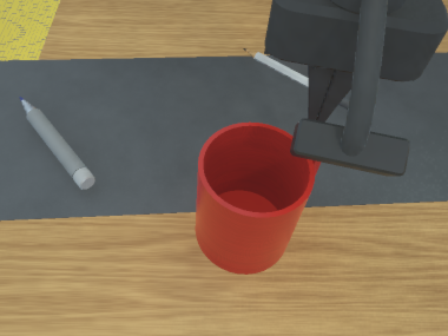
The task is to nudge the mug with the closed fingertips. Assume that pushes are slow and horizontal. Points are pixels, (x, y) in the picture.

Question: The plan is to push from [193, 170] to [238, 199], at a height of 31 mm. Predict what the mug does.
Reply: It slides along with almost no turn.
